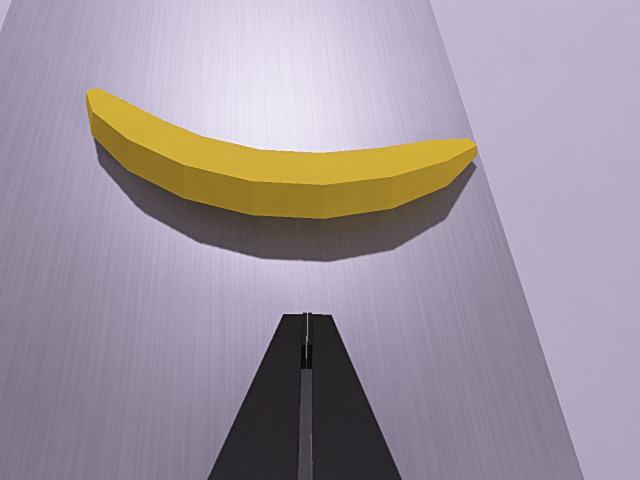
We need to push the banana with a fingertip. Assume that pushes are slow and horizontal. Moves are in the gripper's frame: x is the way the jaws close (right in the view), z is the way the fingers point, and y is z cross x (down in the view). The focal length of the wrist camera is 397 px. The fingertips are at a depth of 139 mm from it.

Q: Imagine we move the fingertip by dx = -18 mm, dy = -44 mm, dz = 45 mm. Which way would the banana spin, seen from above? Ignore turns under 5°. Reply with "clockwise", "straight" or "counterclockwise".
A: straight

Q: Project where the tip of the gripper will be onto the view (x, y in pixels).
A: (266, 173)

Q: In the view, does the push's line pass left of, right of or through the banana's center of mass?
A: Through it
